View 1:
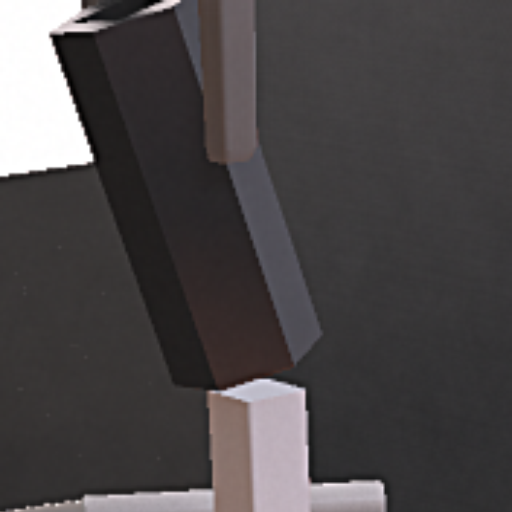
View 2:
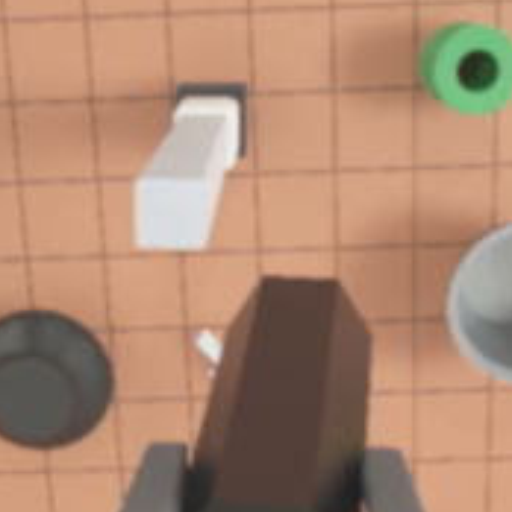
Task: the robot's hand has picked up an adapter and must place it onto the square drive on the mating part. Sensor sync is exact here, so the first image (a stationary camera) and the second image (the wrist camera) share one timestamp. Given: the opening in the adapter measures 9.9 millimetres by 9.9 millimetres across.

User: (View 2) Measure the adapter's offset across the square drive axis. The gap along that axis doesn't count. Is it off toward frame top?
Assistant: No
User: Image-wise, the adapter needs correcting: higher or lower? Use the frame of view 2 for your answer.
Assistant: Higher
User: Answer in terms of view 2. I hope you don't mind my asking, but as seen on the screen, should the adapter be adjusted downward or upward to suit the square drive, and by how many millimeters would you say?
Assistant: Upward, 13.9 mm
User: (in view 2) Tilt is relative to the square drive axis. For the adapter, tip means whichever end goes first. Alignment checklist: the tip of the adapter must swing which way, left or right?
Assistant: left
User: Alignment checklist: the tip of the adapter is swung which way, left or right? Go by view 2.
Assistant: right
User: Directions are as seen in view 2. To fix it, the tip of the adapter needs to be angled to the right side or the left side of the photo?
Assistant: It needs to be angled to the left side.
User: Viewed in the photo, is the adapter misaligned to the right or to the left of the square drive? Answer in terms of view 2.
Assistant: Right
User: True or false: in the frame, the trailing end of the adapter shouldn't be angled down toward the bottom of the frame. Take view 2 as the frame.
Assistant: True
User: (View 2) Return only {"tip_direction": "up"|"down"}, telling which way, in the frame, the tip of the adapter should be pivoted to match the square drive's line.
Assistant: {"tip_direction": "down"}
